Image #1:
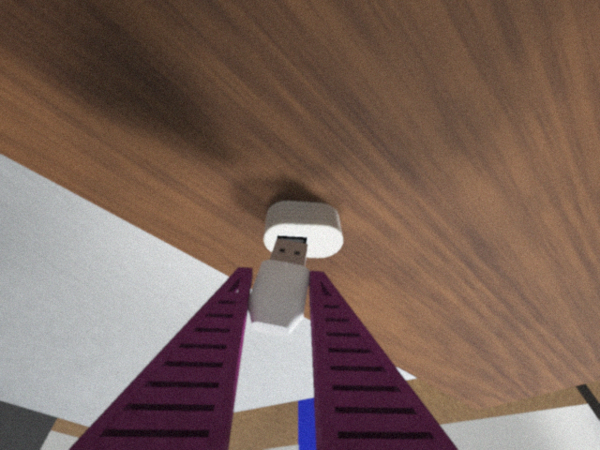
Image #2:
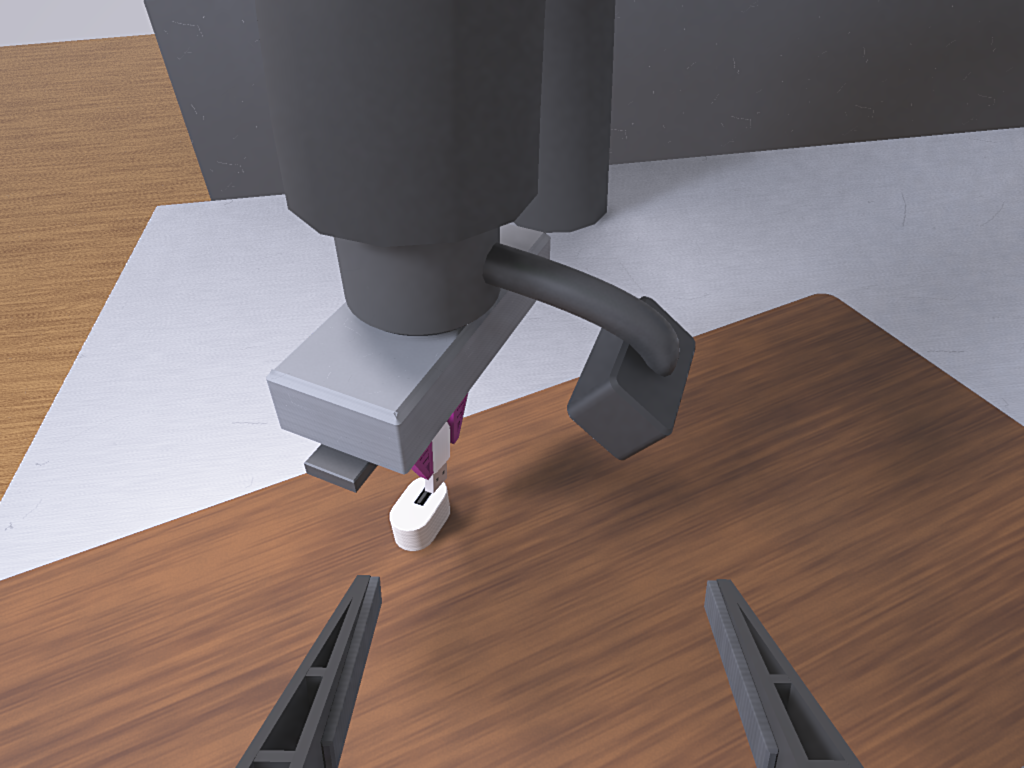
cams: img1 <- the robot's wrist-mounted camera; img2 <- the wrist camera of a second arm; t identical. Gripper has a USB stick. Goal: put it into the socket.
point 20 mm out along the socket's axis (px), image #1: (291, 279)
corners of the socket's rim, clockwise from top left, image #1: (276, 234), (307, 236), (306, 245), (276, 243)
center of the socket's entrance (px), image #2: (425, 494)
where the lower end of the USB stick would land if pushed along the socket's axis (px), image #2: (438, 498)
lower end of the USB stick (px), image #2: (436, 484)
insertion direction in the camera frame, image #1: [-0.01, -0.65, 0.76]
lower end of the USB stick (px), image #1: (291, 245)
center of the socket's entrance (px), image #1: (291, 240)
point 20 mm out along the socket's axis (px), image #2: (419, 464)
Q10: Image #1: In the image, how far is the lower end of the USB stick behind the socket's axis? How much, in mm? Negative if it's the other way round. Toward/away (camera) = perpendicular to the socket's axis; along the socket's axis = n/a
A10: -7
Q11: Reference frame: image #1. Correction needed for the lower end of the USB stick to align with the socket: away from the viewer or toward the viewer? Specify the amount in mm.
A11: 7 mm away
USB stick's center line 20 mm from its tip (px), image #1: (280, 288)
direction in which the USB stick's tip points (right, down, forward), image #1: [0.15, -0.63, 0.76]
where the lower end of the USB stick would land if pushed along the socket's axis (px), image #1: (292, 227)
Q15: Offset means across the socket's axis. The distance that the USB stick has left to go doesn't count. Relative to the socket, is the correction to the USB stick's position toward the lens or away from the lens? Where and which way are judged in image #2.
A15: Away from the lens
